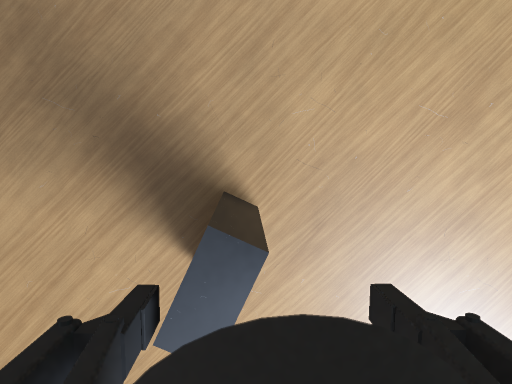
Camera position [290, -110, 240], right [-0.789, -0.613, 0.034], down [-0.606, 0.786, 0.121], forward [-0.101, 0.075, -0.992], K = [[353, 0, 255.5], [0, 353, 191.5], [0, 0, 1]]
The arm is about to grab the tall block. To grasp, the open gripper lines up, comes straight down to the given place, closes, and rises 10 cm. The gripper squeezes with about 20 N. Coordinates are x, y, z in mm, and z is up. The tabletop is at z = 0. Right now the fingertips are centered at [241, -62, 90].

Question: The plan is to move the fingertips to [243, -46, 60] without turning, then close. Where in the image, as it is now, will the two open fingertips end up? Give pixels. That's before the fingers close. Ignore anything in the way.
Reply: [151, 299] and [326, 298]

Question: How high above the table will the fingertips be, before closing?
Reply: 60 mm

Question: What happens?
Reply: It's held firmly, and lifts cleanly.
